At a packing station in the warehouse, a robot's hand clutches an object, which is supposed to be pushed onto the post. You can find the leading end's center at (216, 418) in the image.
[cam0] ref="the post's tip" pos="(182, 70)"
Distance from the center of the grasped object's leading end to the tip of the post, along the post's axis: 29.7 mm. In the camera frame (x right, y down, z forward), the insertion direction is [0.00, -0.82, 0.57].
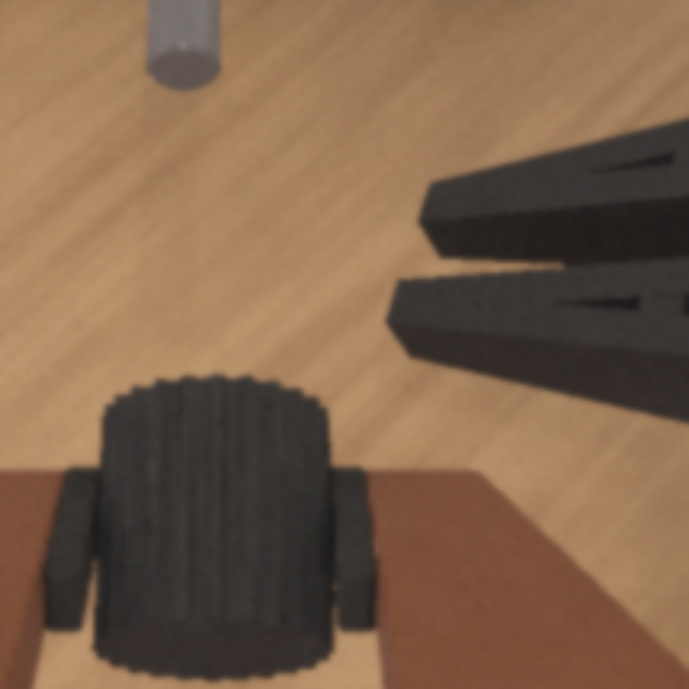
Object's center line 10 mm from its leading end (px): (214, 563)
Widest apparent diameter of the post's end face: 76 px
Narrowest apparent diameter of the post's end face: 47 px
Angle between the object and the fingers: 46 degrees
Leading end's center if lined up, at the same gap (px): (173, 418)
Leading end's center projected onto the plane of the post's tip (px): (220, 71)
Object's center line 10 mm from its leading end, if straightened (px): (214, 557)

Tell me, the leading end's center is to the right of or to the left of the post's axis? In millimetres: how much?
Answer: 2.9 mm right

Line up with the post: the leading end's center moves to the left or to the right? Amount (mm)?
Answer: 2.9 mm left

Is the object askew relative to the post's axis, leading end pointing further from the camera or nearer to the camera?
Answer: Nearer

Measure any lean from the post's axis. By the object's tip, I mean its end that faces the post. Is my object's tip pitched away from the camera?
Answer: No.
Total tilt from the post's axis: 6 degrees
